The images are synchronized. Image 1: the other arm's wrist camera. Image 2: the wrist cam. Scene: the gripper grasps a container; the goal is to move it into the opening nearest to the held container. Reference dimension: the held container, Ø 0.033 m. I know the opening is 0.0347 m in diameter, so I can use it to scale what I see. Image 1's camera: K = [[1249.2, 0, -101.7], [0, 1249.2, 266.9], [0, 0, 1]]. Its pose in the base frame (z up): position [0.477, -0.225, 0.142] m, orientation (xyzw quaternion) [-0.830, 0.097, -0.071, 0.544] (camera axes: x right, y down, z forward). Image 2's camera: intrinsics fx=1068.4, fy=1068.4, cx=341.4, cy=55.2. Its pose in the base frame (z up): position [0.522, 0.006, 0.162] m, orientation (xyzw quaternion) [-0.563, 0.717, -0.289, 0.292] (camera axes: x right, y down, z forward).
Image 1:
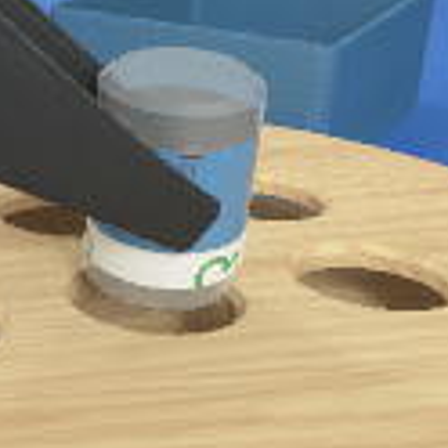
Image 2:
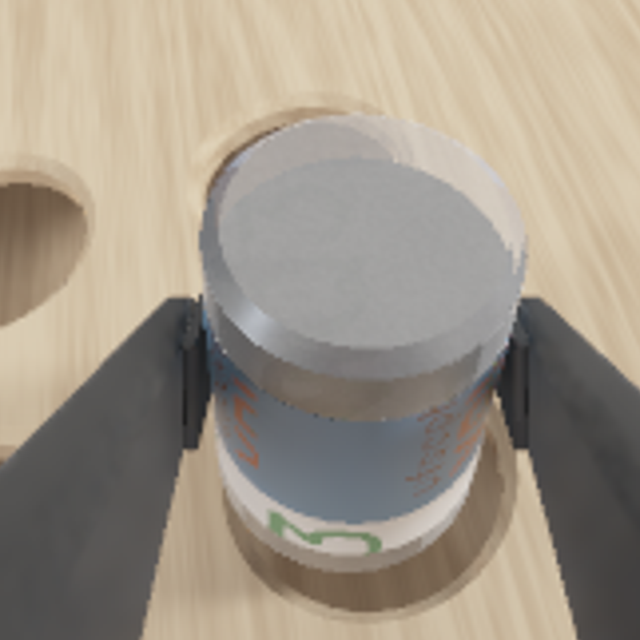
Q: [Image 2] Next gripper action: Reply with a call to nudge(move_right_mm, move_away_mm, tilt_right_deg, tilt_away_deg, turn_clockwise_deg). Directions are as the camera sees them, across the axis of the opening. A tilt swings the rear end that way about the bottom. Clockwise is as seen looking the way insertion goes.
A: nudge(2.5, -1.5, -7, 2, 0)
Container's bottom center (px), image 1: [159, 276]
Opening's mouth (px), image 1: [155, 295]
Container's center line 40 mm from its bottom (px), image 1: [179, 106]
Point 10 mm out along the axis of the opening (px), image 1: [159, 252]
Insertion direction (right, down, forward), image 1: [-0.01, 0.92, 0.40]
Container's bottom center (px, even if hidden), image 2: [345, 446]
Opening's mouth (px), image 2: [368, 466]
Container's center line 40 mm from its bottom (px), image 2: [361, 262]
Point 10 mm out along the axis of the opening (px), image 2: [362, 427]
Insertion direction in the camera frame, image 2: [0.09, 0.74, 0.66]
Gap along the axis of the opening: 3.4 mm
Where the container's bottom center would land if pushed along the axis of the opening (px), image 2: [348, 459]
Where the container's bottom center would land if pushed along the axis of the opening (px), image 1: [157, 290]
